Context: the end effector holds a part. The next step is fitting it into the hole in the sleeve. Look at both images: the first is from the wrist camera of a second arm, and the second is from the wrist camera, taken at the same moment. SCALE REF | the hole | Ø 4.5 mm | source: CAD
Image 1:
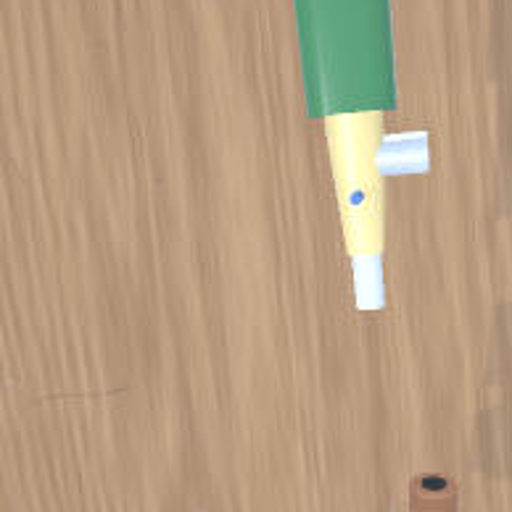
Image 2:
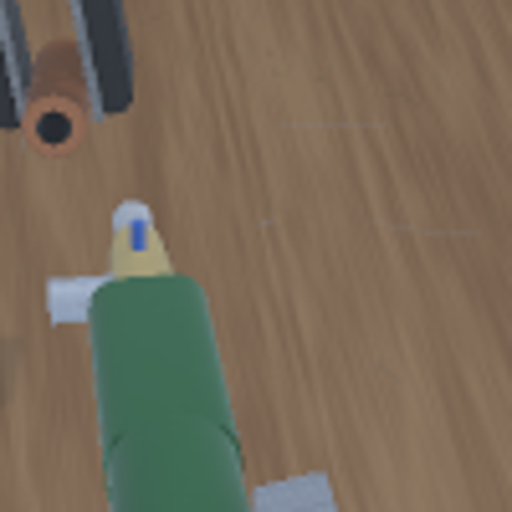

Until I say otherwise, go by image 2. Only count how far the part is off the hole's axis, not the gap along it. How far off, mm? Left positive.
-10.5 mm
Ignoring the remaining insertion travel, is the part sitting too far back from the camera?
No.
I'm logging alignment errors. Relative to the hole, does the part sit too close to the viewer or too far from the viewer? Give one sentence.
It sits too close to the viewer.
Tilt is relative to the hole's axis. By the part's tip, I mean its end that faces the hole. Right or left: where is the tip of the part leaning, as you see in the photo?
left
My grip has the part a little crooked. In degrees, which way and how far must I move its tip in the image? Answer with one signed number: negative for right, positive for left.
-5°
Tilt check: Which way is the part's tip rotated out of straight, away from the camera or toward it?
The tip is rotated 2° away from the camera.
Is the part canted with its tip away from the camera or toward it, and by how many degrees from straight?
Tip away from the camera, 2°
